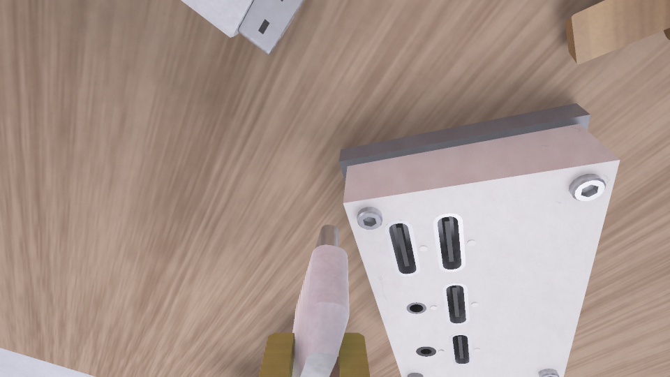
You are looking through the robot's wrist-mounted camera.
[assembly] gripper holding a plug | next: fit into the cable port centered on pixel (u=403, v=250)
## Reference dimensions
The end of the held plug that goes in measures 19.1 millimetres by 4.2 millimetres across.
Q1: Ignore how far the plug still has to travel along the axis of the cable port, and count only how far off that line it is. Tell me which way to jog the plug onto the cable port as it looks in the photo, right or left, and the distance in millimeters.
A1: Right, 20.5 millimeters
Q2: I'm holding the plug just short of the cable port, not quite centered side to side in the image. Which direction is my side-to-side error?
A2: Leftward.
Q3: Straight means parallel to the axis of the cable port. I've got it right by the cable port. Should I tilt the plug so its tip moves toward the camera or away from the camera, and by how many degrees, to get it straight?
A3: Tip toward the camera, 5°
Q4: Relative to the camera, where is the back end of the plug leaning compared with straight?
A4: Toward the camera
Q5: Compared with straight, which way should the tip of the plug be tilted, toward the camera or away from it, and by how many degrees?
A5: Toward the camera, 5°
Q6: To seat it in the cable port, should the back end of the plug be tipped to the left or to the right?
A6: left
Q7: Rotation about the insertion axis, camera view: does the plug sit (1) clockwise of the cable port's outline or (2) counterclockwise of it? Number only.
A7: 1
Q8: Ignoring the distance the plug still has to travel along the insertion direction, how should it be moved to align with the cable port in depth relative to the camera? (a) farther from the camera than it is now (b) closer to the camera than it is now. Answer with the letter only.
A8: a
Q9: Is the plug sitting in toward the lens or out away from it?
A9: in
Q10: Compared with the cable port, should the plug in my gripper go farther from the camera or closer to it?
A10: It should go farther from the camera.
